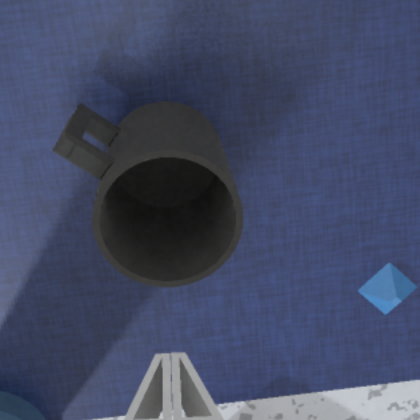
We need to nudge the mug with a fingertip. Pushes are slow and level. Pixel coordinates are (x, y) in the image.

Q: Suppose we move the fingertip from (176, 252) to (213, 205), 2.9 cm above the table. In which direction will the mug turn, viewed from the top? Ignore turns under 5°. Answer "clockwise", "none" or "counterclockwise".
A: counterclockwise
